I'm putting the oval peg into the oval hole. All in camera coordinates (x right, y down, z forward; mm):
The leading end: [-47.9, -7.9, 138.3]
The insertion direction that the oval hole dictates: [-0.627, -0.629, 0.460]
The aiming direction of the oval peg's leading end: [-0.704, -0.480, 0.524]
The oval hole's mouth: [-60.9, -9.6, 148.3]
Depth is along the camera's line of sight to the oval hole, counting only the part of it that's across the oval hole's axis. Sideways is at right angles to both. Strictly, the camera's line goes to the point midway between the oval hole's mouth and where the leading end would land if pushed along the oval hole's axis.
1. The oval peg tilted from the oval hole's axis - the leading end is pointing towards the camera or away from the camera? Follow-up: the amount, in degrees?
Away, 7°
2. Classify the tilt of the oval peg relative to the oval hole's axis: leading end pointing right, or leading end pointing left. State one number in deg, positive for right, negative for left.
-7
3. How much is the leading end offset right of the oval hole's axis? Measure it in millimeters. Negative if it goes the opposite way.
6
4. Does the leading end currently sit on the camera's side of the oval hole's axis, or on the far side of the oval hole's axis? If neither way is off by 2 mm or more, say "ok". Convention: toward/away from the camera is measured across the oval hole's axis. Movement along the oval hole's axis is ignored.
Camera's side
